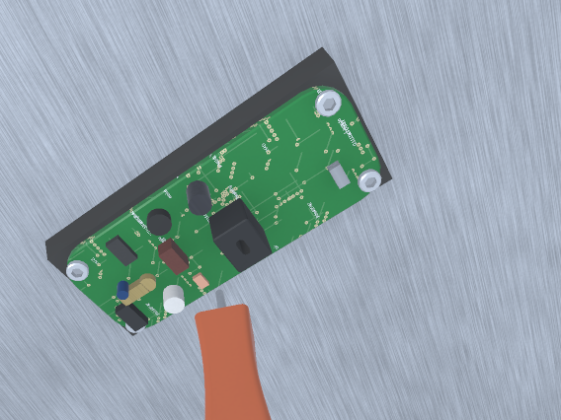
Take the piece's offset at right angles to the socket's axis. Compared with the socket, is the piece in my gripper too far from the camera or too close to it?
It's too close to the camera.
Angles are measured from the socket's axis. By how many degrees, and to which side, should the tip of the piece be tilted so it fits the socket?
2° to the left
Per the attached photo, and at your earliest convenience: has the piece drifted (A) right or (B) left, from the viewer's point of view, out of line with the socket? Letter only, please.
B
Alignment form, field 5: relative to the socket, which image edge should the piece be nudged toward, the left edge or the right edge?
Right edge
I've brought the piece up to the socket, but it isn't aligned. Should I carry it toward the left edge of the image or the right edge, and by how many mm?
The right edge, 9 mm
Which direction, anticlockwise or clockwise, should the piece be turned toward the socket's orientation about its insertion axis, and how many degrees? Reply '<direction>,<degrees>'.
anticlockwise,23
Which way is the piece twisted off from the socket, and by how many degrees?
Clockwise, 23°
